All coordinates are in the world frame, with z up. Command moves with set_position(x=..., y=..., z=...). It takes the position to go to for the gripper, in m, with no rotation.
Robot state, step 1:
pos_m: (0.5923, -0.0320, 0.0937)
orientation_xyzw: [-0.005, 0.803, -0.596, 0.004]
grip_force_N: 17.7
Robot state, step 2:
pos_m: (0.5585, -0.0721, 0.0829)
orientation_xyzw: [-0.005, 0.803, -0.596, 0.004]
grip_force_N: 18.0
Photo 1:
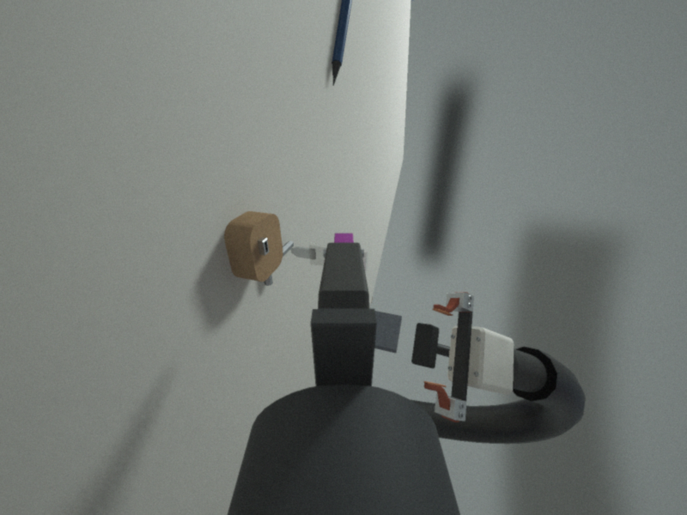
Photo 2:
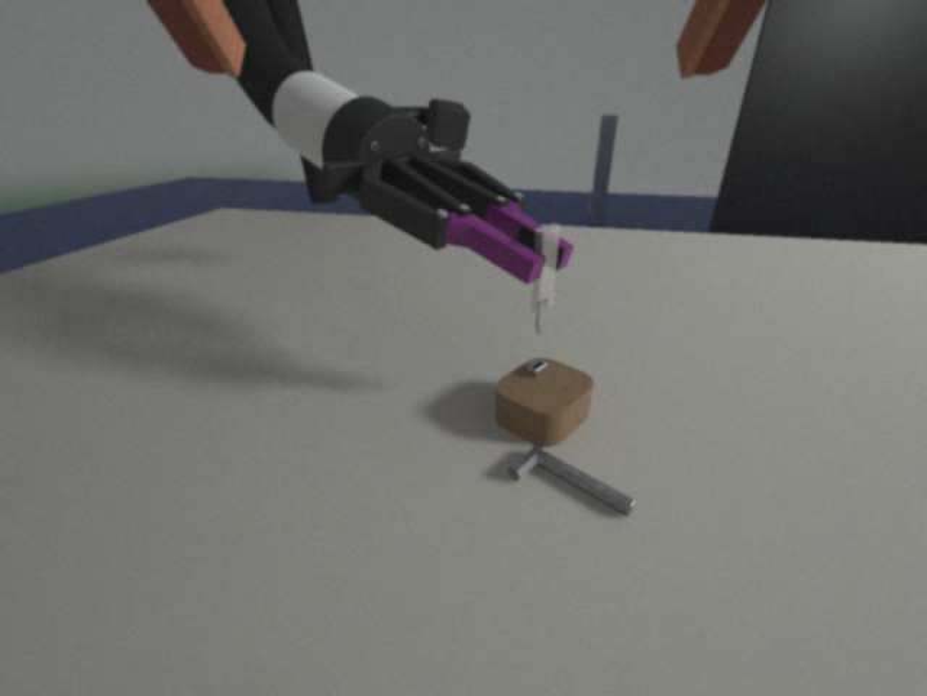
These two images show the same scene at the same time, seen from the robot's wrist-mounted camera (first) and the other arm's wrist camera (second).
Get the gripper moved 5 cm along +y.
set_position(x=0.5585, y=-0.0221, z=0.0829)
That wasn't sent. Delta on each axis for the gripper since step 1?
(-0.0338, -0.0401, -0.0108)
